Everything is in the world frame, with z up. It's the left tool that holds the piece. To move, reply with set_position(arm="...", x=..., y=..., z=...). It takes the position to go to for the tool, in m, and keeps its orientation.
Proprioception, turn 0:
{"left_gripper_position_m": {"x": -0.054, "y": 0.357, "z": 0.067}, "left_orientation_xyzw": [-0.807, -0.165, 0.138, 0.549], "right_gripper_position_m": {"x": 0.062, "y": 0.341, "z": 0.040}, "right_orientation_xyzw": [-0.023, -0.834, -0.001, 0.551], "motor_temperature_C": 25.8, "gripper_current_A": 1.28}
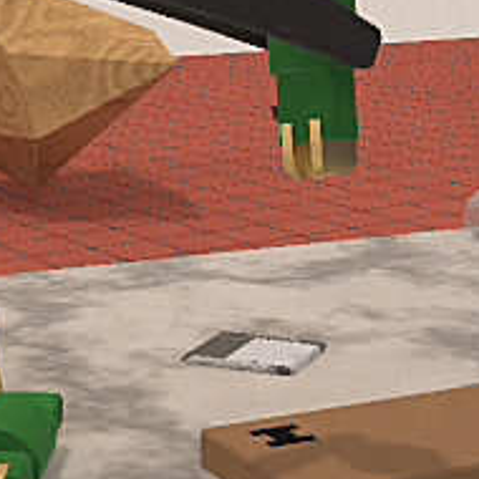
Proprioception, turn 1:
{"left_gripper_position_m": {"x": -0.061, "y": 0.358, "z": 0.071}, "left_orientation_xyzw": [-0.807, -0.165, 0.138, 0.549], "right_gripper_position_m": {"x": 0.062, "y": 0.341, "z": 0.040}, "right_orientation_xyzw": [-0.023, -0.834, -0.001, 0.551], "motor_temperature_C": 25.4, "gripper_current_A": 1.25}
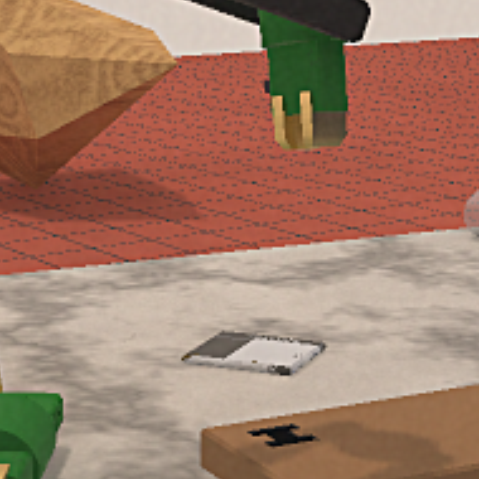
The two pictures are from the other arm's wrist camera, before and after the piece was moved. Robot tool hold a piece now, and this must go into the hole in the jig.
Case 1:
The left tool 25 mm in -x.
set_position(arm="left", x=-0.086, y=0.358, z=0.071)
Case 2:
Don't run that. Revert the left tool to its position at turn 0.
set_position(arm="left", x=-0.054, y=0.357, z=0.067)
